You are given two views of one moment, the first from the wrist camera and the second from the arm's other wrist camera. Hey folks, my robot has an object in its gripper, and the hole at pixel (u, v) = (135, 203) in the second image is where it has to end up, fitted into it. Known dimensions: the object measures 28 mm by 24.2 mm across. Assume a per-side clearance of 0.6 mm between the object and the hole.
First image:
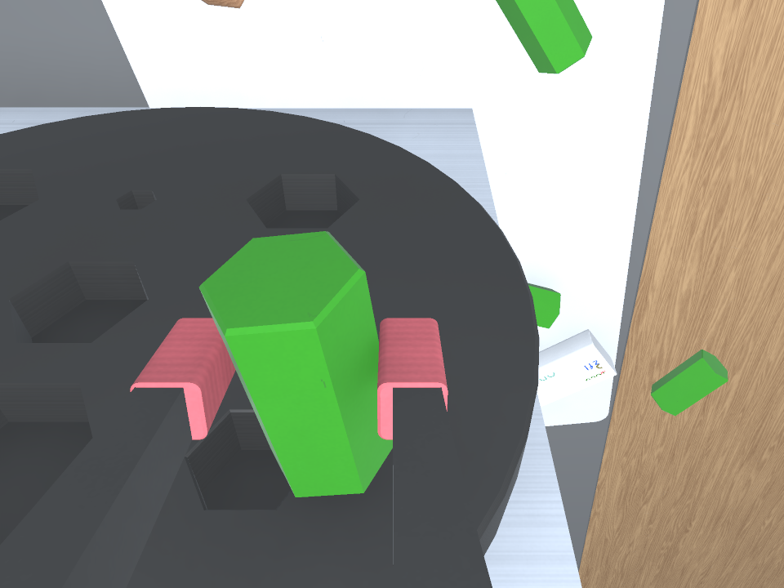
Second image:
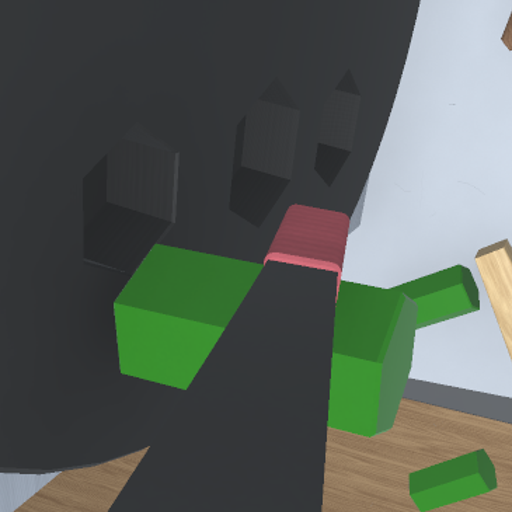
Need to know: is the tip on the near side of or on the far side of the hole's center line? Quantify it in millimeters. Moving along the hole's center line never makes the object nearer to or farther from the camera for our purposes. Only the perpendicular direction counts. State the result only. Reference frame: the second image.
far side, 8.0 mm
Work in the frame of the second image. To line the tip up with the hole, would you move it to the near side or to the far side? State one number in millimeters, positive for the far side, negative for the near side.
-8.0
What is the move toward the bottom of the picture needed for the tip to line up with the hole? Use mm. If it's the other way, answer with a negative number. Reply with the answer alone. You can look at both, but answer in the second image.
-17.9
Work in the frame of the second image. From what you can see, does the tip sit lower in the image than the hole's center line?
yes
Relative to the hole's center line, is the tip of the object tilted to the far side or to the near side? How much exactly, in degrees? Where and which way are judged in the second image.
far side, 4°
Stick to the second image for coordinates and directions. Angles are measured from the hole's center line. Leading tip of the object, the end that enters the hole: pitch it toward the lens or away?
Toward the lens
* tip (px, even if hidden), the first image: (334, 446)
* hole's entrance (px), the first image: (251, 456)
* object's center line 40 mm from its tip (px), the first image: (292, 314)
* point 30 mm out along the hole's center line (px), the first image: (226, 369)
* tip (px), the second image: (156, 310)
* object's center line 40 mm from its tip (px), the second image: (350, 354)
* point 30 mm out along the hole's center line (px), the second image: (281, 249)
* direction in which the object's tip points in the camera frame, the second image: [-0.95, -0.18, 0.24]
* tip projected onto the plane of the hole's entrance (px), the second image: (126, 300)
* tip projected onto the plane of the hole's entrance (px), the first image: (336, 463)
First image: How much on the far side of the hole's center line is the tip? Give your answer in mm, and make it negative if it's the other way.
-7.3
